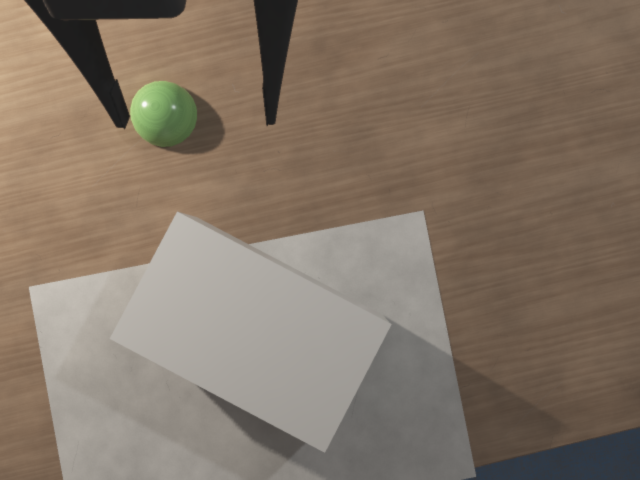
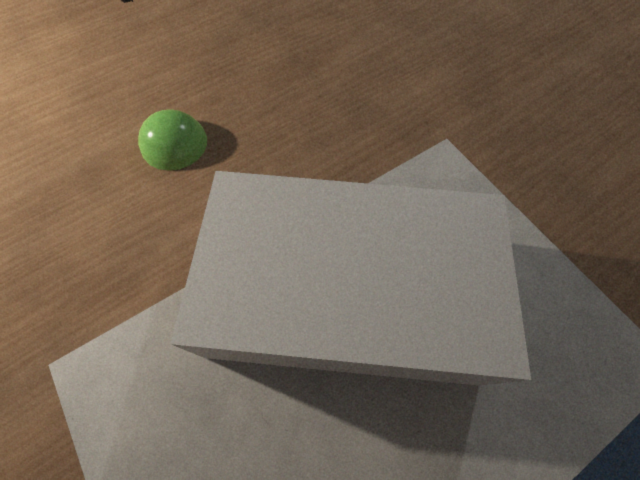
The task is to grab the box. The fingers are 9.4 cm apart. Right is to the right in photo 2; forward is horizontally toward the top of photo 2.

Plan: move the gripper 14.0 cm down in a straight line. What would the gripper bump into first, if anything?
Nothing
